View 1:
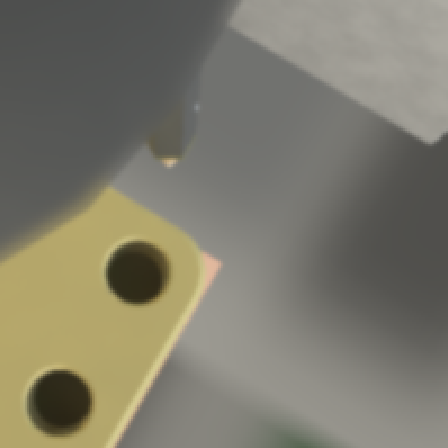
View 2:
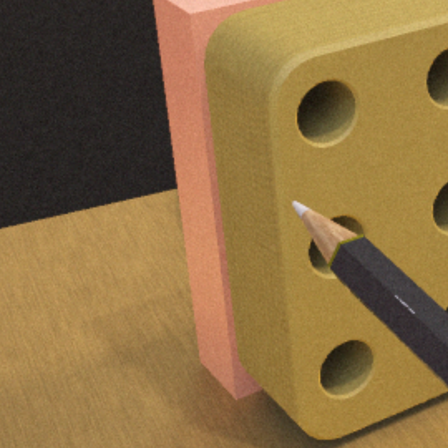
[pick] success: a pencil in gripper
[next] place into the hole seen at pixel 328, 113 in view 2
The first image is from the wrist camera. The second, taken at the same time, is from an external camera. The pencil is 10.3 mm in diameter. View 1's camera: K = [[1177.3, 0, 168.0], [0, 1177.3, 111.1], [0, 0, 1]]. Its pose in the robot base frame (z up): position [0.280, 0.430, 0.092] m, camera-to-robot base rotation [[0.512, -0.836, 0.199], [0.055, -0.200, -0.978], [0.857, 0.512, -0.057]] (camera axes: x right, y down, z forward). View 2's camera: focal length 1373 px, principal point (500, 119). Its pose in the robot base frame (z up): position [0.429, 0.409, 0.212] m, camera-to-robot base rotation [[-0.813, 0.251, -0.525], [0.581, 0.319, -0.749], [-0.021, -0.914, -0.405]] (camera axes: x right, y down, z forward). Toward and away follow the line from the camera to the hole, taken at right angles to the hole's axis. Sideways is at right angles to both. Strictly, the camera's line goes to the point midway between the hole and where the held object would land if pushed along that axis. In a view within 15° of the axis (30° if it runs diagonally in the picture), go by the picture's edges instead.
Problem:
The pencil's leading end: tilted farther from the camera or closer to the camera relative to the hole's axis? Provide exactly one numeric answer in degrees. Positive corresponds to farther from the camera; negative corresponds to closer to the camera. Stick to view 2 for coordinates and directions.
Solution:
-2
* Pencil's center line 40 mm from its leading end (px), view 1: (168, 115)
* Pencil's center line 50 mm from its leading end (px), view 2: (423, 327)
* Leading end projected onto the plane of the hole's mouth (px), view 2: (242, 162)
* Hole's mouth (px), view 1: (137, 272)
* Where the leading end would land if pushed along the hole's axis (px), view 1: (163, 179)
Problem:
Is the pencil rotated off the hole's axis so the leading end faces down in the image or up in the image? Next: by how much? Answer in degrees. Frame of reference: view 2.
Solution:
Up, 4°
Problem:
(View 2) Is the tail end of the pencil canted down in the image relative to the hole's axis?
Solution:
Yes
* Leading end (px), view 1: (169, 162)
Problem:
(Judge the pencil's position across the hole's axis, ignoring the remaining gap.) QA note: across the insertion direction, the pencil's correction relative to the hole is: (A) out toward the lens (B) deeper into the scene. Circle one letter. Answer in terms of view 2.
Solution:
B
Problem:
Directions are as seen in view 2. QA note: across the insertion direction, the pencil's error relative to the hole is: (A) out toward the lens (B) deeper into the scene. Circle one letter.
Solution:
A
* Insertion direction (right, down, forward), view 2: [-0.58, -0.32, 0.75]
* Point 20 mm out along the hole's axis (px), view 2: (374, 142)
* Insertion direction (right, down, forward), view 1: [-0.05, 0.20, 0.98]
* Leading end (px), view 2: (294, 203)
